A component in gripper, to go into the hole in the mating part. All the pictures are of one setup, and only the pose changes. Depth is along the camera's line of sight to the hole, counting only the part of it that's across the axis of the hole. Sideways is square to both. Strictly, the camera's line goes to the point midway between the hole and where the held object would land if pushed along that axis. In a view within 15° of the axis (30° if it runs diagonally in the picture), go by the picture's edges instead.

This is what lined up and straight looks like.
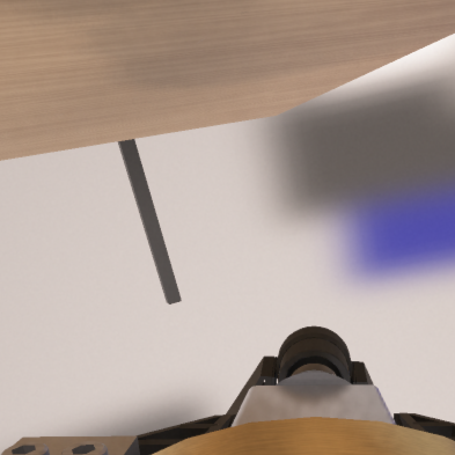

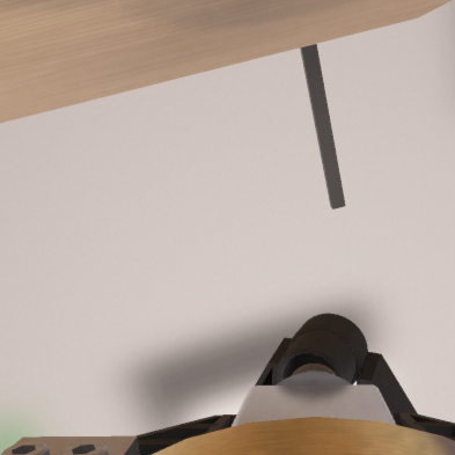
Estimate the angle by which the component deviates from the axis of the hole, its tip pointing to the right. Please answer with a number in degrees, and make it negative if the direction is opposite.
-10
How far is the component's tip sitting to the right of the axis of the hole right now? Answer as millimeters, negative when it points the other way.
+2.2
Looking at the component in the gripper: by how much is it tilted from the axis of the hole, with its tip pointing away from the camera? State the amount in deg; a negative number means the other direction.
+18

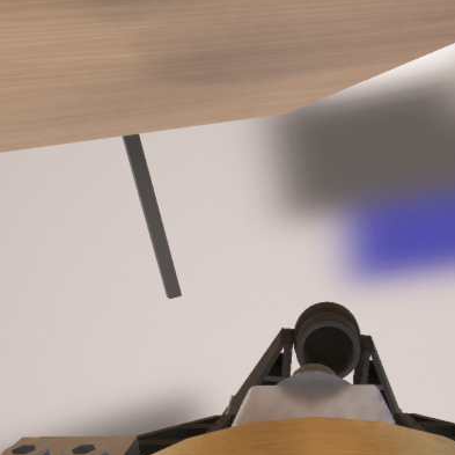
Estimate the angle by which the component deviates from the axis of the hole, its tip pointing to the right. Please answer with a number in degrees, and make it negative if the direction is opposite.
0
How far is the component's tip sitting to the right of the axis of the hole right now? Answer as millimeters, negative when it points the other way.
-5.1
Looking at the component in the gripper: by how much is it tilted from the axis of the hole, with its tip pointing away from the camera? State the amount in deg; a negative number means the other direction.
0

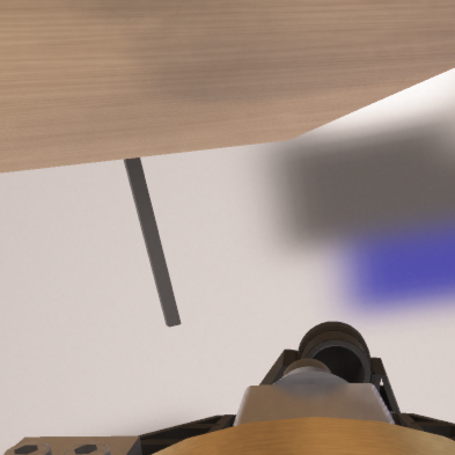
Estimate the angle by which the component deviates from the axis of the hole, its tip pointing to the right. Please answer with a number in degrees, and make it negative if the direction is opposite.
-2
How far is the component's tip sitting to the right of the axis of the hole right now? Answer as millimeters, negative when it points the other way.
-8.9
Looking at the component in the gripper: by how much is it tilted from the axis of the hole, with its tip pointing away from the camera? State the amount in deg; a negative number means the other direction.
-6

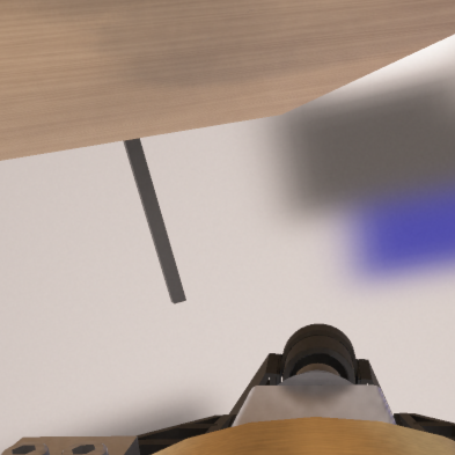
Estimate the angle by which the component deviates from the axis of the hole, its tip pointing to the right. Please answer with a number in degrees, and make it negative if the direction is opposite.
+1
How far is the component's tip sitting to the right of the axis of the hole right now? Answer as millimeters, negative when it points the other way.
-0.4
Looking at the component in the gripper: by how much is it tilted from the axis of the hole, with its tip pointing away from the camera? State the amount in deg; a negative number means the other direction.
0
